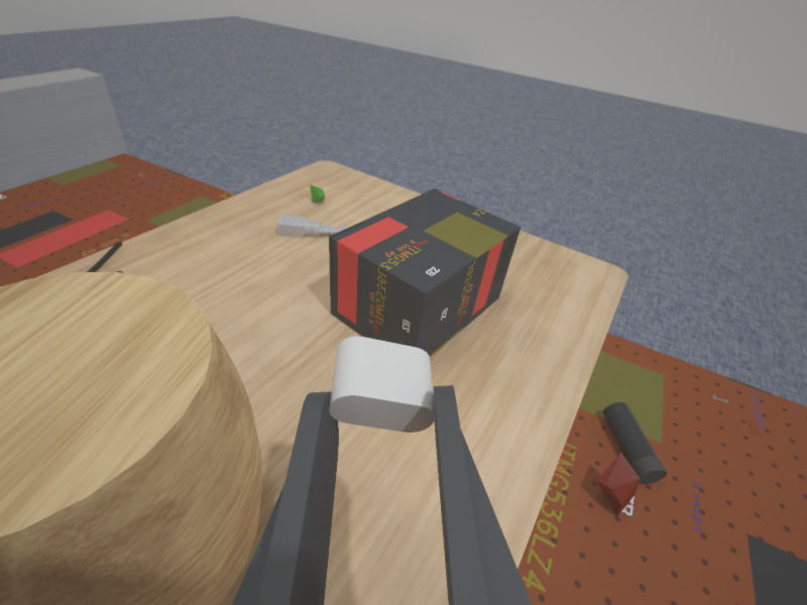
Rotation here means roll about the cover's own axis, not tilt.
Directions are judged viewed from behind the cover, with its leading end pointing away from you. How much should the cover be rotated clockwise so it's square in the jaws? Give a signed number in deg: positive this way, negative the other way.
-21
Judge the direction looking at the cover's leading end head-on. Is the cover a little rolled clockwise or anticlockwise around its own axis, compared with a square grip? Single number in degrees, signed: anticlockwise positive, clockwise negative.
21
